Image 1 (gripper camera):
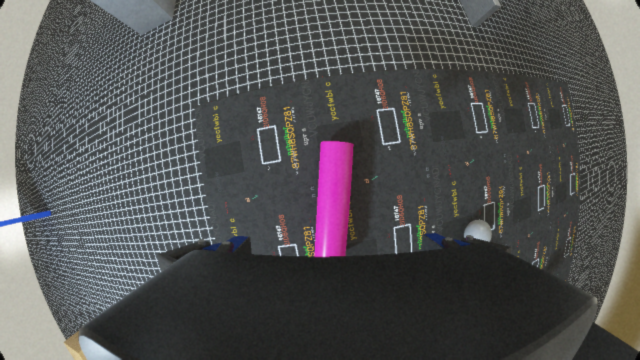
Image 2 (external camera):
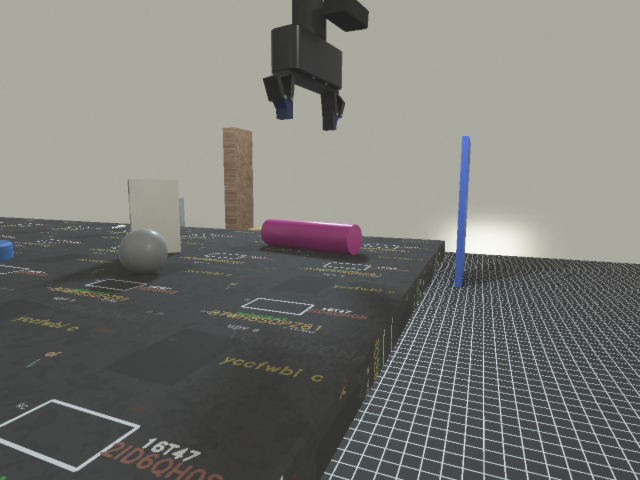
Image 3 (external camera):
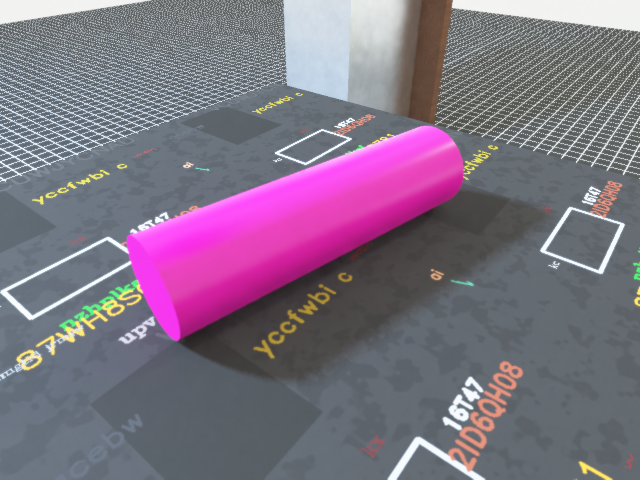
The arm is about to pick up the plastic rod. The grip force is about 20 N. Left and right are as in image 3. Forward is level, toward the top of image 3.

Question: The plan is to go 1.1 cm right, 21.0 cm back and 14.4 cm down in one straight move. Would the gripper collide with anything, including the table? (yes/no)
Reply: yes
